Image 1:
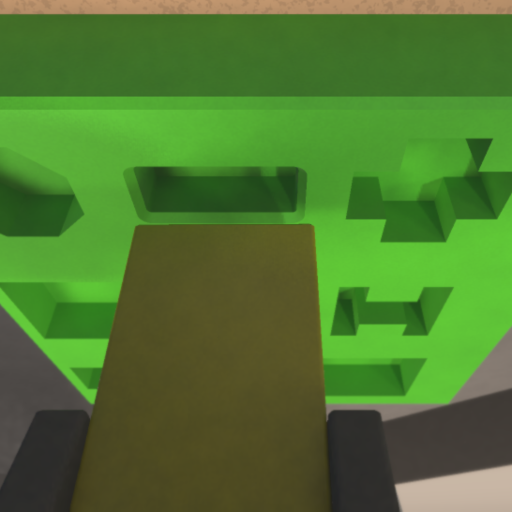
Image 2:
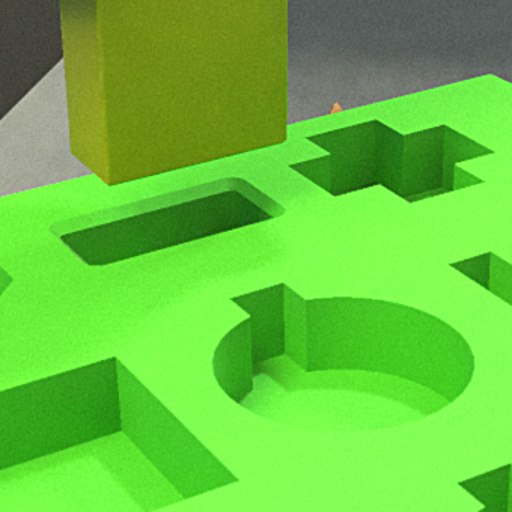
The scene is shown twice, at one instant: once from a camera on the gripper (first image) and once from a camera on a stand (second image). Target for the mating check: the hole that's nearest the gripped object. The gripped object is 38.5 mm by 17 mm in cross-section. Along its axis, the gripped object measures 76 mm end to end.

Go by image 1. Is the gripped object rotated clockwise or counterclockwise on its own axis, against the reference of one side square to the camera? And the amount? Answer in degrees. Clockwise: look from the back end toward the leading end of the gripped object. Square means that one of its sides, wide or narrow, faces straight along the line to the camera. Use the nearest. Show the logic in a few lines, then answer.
Across its leading end, its midline runs from [146, 243] to [309, 243]
Square to the camera, that would run from [145, 238] to [307, 248]
So it's rolled about 7° counterclockwise
Answer: Counterclockwise, 7°
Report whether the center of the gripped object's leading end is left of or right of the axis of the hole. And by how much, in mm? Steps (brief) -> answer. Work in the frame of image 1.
Leading end at [227, 243], hole at [218, 196]
Gap along the axis ≈ 13.9 mm
Pushed straight in, it lands at [231, 196]
Its miss has a component of 13.6 px right
Scale that way ≈ 4.06 px/mm
Offset = 13.6 / 4.06 = 3.3 mm
Answer: Right, 3.3 mm
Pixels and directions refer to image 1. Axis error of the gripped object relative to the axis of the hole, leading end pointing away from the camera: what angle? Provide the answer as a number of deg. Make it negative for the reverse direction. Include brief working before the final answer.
If it were straight, the gripped object would be seen about 56° from end-on
It's seen about 58° from end-on
Its back end leans 58 - 56 = 2° away from the camera, so its leading end points toward the camera
Answer: -2
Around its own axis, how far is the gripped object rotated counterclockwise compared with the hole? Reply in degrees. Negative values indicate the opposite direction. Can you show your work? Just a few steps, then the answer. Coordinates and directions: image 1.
Across its leading end, its midline runs from [146, 243] to [309, 243]
Matched to the hole, that would run from [146, 243] to [309, 243]
So it's rolled about 0°
Answer: 0
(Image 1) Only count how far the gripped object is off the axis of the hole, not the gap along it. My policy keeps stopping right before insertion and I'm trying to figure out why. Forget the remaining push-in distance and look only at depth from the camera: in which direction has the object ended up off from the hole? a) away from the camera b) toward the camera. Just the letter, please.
b
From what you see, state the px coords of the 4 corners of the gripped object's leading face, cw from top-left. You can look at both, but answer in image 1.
[139, 224], [310, 223], [307, 260], [153, 261]
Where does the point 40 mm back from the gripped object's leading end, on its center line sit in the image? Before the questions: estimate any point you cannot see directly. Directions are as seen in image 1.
[212, 441]
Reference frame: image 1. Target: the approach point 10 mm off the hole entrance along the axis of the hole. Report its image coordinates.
[214, 229]
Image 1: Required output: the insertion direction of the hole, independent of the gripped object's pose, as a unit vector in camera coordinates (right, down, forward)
[0.00, -0.73, 0.68]
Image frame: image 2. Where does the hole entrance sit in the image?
[168, 219]
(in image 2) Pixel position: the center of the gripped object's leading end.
[179, 149]
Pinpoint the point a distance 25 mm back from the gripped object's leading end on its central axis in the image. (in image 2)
[175, 23]
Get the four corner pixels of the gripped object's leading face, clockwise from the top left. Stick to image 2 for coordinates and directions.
[74, 155], [243, 115], [283, 142], [109, 186]
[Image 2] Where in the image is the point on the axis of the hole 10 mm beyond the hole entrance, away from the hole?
[165, 172]
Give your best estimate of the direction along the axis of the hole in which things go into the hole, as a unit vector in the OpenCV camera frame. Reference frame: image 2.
[0.04, 0.86, 0.51]
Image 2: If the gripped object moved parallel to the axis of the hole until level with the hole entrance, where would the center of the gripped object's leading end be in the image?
[183, 214]
